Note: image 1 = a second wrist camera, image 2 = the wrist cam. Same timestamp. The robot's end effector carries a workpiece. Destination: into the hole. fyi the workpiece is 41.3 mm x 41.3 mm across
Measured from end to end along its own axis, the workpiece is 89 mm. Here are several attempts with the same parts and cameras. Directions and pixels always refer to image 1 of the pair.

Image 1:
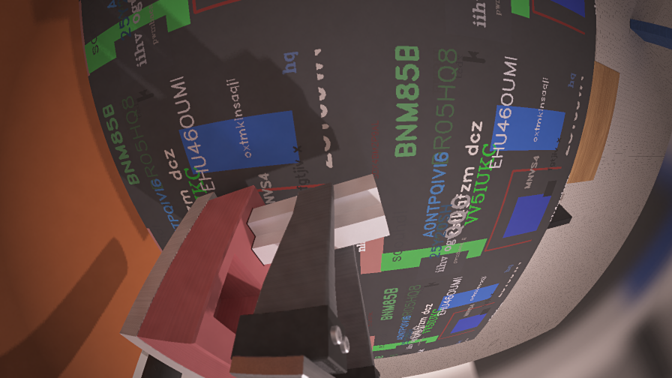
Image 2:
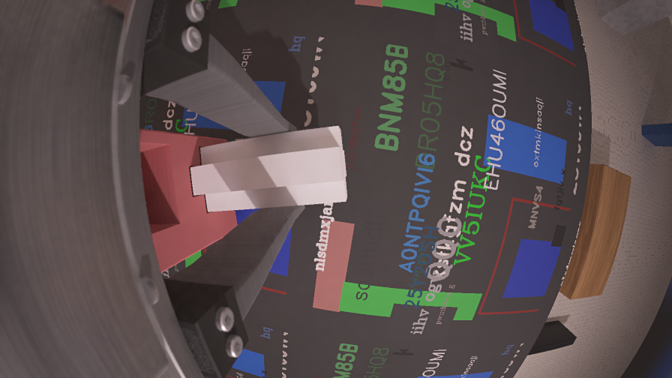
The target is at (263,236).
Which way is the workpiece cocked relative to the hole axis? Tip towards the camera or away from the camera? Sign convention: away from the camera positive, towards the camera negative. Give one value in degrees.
0.0
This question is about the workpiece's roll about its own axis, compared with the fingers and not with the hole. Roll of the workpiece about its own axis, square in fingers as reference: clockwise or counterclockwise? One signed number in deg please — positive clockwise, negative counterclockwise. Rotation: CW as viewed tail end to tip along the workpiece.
0.0
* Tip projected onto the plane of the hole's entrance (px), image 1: (263,236)

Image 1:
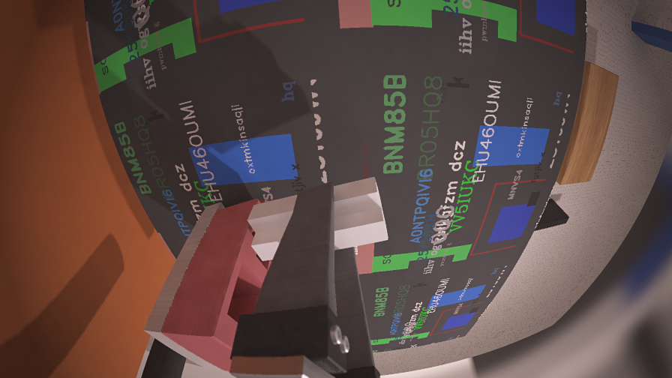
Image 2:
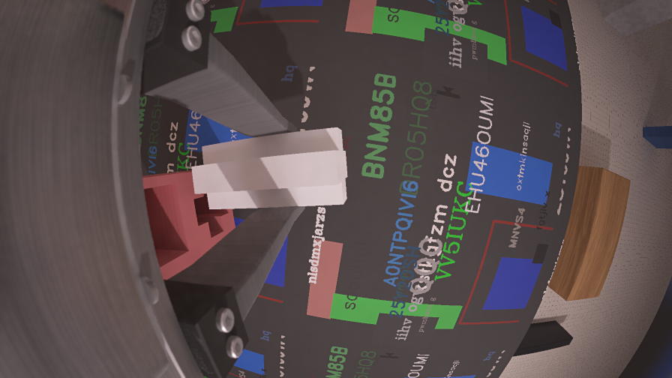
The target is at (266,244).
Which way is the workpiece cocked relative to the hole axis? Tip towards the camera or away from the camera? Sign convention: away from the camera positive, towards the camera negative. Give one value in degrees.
1.6
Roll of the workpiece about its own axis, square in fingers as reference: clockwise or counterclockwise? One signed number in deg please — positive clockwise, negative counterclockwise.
-2.0
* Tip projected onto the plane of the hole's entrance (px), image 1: (250,235)

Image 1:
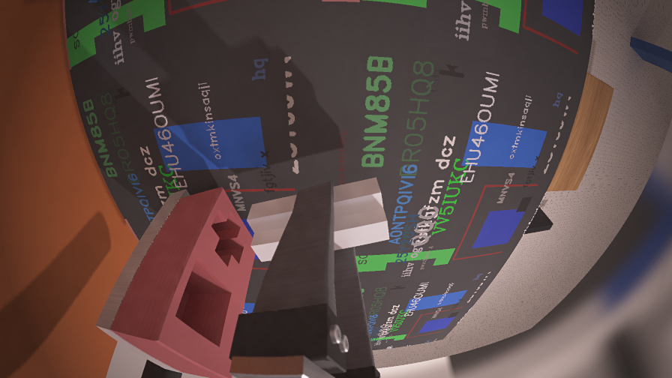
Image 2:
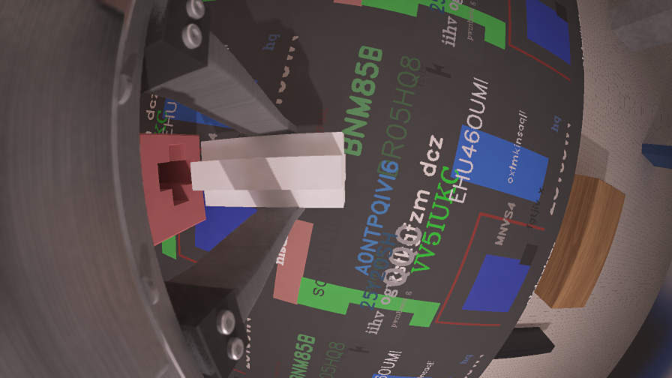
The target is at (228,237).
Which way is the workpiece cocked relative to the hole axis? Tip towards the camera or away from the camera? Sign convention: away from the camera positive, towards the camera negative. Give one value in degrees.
0.0
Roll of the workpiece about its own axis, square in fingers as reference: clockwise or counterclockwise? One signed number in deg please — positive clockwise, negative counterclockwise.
-3.2
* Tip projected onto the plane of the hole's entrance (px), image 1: (228,238)

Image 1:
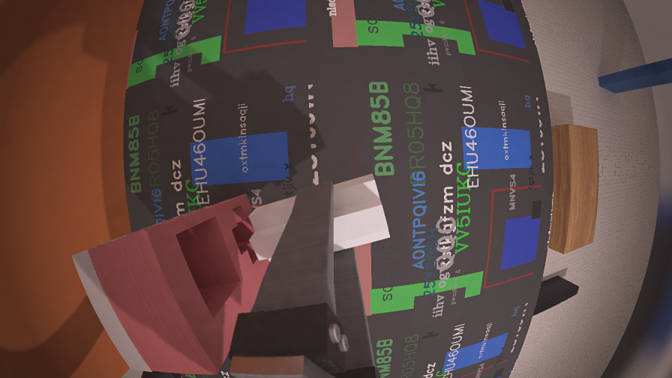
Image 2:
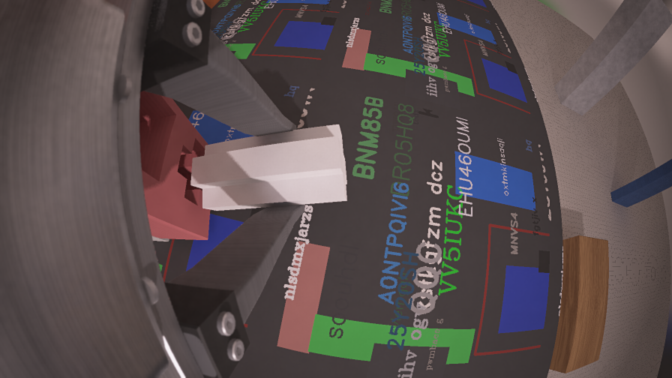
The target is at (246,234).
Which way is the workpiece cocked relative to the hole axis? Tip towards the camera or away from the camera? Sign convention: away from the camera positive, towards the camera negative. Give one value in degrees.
8.1
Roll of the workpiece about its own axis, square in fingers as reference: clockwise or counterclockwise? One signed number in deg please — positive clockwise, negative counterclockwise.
16.1
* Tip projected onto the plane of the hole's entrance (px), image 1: (249,240)

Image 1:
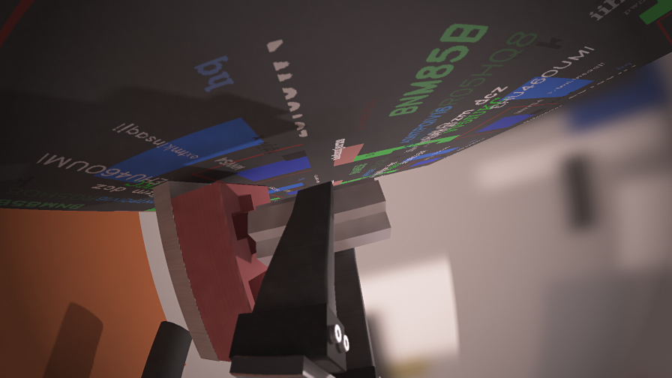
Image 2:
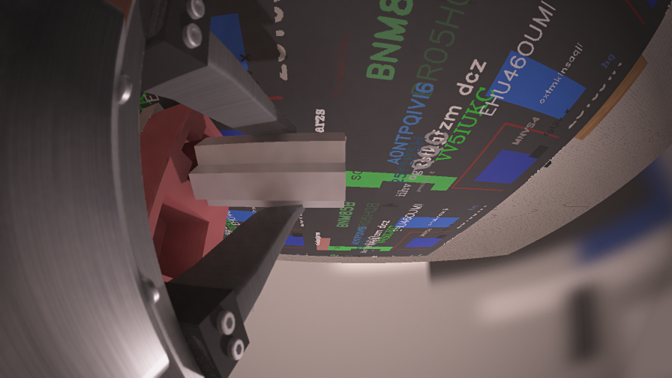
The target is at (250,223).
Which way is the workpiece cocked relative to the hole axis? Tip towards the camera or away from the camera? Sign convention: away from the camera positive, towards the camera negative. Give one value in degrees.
-9.6
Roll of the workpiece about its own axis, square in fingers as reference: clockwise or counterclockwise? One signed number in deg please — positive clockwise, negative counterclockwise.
-22.8
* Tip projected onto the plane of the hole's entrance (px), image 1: (255,237)

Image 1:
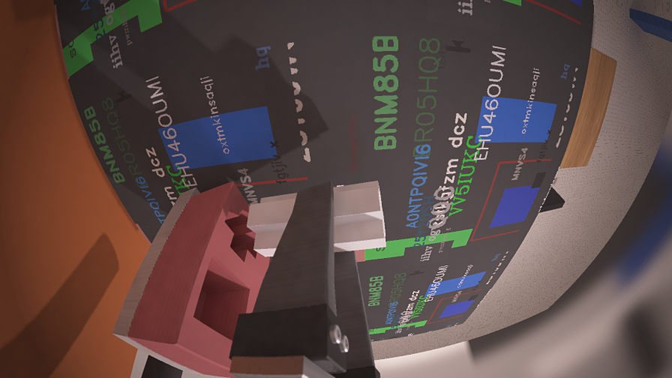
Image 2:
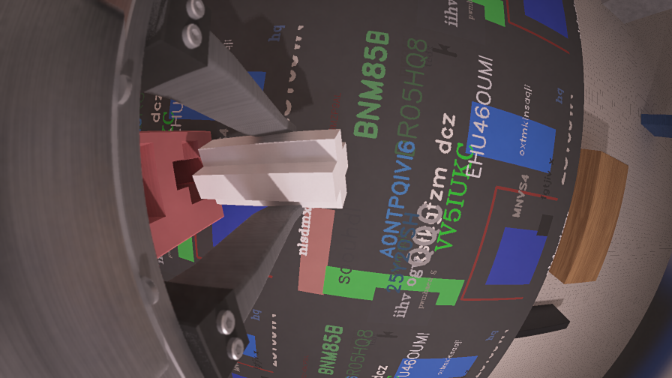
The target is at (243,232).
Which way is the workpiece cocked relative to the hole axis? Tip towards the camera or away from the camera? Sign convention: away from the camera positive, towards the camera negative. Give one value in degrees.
2.9
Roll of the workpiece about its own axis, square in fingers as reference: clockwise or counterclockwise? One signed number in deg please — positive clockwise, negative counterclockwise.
-23.8
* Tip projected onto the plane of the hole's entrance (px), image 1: (246,231)
